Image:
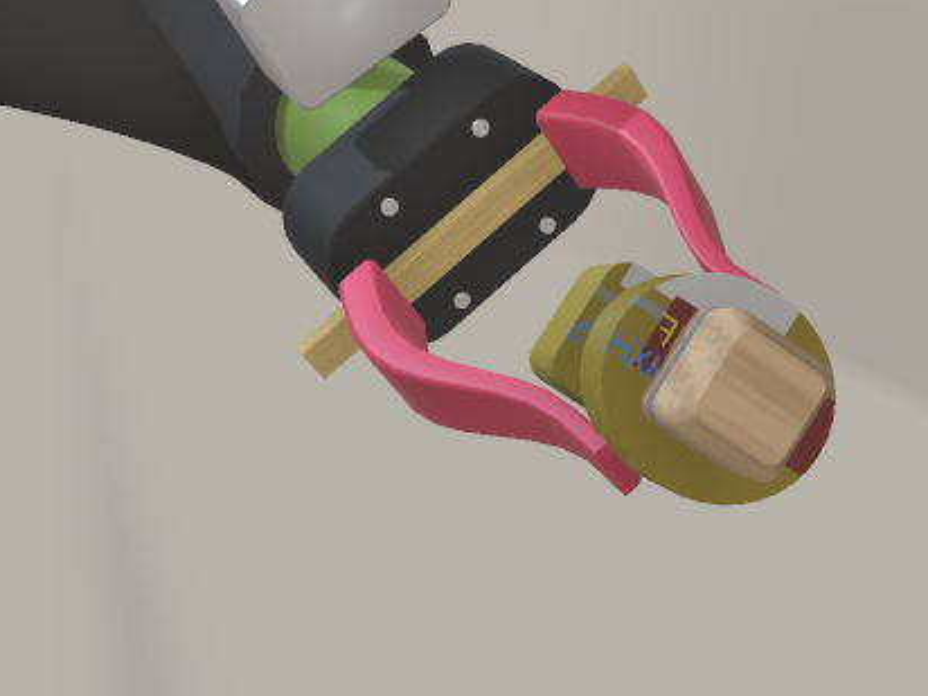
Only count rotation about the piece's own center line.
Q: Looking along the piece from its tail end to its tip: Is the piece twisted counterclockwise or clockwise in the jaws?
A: Clockwise
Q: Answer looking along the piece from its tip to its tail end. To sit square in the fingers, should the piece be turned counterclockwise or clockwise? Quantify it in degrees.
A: 16° clockwise
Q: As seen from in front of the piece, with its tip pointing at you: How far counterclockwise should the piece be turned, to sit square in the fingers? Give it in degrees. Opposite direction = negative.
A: -16
